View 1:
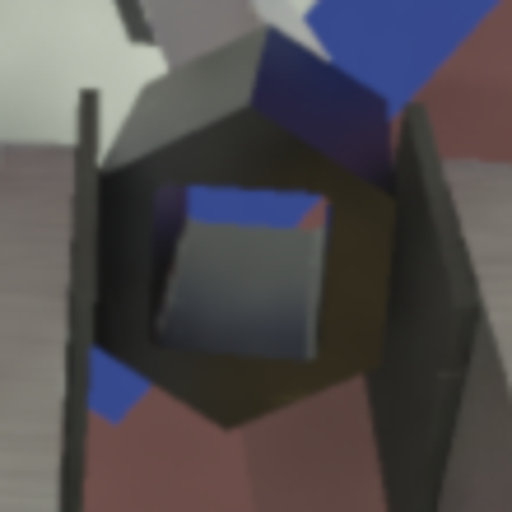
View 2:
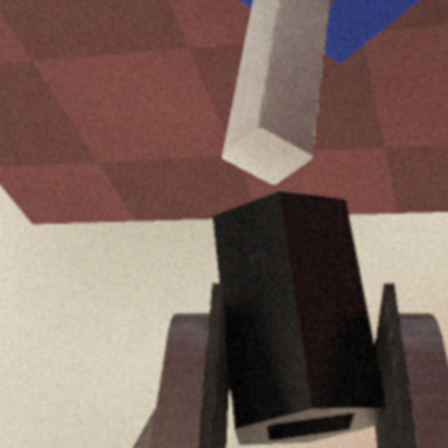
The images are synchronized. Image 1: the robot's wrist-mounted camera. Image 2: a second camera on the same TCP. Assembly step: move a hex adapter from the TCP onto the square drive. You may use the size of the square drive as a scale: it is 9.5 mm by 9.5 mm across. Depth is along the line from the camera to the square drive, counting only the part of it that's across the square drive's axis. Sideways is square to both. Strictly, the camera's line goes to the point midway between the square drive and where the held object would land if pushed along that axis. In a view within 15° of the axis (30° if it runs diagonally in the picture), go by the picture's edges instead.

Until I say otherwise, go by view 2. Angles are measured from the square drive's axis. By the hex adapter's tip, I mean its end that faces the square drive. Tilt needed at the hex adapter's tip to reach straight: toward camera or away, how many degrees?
Away, 6.7°
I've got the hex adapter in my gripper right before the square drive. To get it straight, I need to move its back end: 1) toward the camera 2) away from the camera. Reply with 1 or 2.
1
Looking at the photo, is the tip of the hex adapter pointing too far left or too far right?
It's pointing too far left.
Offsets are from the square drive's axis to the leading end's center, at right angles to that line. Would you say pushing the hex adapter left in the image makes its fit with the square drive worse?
No
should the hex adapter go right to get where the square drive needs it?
no
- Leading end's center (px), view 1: [260, 159]
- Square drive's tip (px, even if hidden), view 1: [272, 111]
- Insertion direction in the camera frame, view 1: [-0.09, -0.46, 0.88]
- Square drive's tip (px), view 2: [266, 157]
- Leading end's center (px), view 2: [279, 222]
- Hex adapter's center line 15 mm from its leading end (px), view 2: [296, 333]
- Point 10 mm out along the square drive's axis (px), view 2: [257, 217]
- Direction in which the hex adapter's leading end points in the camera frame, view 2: [-0.13, -0.86, 0.49]
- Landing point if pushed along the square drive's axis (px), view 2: [288, 160]
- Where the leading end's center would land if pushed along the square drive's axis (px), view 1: [234, 106]
